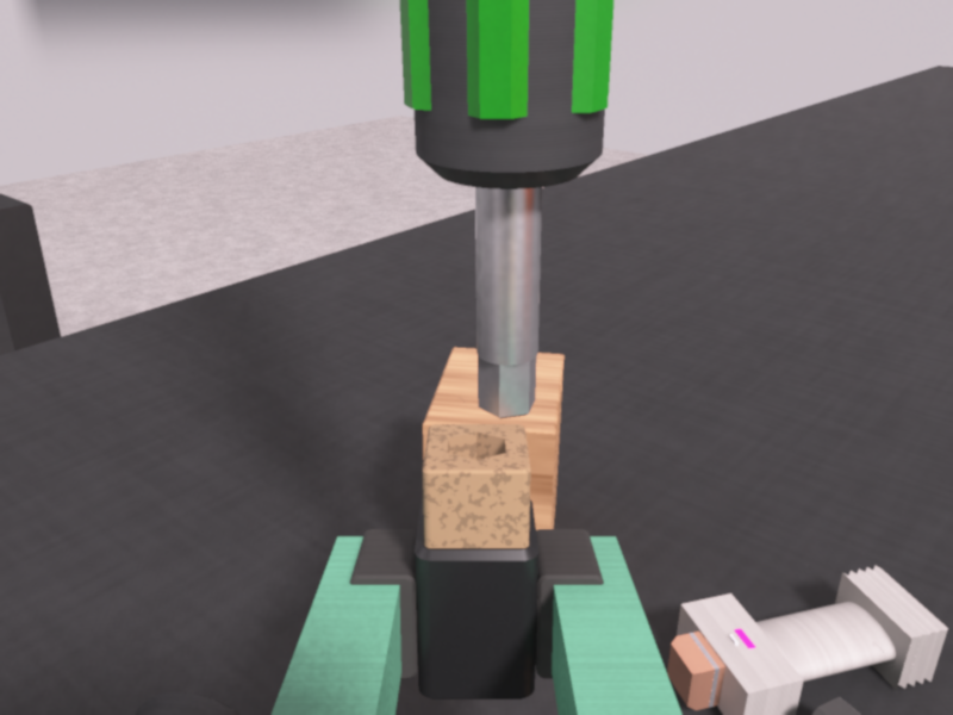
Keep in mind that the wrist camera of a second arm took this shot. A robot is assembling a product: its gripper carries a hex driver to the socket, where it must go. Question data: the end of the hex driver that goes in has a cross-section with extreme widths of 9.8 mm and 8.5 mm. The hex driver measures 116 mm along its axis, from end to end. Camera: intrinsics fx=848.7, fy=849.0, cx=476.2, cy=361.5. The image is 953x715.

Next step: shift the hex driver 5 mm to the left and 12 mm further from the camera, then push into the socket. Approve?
No. That move goes the wrong way. Swing the hex driver's tail end 6 degrees further from the camera, pivoting on its tip. Roll it 16 degrees anticlockwise, as seen from its tail end. Shift the hex driver 5 mm to the left and 12 mm nearer to the camera. Then slide it straight in.
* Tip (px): (506, 406)
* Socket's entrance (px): (476, 445)
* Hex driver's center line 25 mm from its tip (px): (508, 262)
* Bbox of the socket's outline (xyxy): [447, 432, 505, 459]
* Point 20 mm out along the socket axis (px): (476, 320)
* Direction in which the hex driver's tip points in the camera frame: [0.01, 0.90, 0.44]
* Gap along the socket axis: 2 mm
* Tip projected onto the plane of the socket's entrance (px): (506, 416)
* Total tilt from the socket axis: 6 degrees
